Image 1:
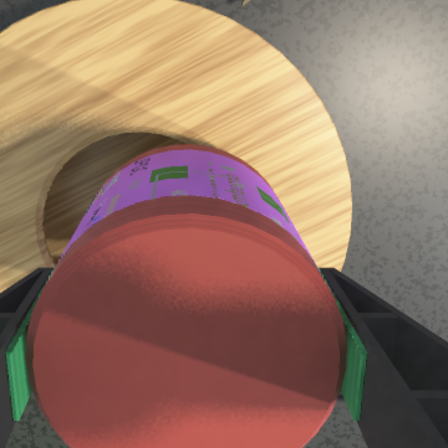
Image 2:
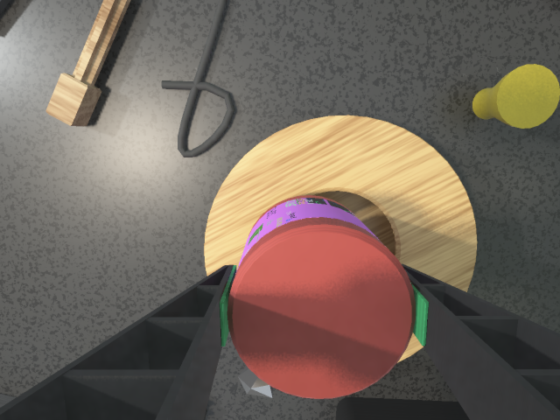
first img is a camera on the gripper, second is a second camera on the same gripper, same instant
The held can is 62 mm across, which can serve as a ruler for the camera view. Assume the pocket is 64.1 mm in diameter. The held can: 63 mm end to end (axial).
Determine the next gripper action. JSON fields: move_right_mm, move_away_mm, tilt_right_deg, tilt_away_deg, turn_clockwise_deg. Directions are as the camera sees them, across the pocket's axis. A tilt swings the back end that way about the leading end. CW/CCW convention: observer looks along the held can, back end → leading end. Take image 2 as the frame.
{"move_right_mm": 13.7, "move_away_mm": 5.4, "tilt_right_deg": 0, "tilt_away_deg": 0, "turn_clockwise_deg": 0}
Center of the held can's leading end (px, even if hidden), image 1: [186, 240]
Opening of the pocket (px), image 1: [140, 230]
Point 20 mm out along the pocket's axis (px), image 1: [134, 256]
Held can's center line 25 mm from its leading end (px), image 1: [186, 277]
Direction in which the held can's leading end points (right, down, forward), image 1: [0.00, -0.27, 0.96]
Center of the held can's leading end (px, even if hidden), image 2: [307, 255]
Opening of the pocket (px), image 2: [334, 252]
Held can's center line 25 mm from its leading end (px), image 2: [311, 274]
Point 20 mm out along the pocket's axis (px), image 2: [341, 265]
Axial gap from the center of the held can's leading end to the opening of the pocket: 7.0 mm
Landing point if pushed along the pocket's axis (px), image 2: [306, 251]
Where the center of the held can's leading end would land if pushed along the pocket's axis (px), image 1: [186, 231]
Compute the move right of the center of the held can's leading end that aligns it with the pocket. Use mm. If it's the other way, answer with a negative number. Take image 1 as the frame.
-14.7
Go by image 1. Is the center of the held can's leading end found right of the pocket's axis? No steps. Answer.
Yes
